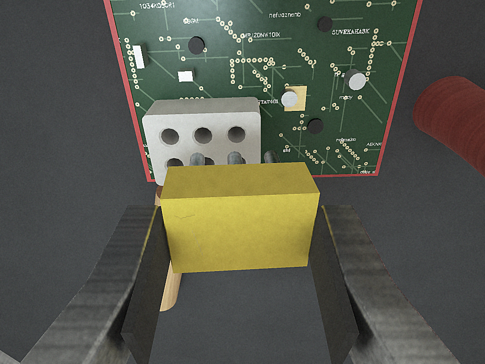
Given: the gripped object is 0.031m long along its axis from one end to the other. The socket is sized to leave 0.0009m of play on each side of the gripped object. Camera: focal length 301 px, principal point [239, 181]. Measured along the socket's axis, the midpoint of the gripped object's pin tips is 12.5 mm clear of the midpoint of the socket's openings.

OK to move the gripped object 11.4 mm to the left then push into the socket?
Not yet. Tilt the gripped object's back end 4.0° to the left, pivoting on its leading end. Then make that move, and slide it straight in.

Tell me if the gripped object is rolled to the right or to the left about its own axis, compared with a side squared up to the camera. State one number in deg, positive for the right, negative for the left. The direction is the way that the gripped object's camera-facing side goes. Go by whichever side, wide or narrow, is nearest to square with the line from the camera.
4.4
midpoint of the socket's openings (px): [204, 151]
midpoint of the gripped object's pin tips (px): [234, 173]
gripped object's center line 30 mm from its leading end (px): [240, 235]
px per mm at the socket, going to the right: 2.7
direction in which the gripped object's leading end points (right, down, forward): [-0.07, -0.54, 0.84]
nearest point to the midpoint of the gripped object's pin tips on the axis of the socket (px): [200, 169]
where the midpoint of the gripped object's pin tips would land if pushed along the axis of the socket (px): [235, 155]
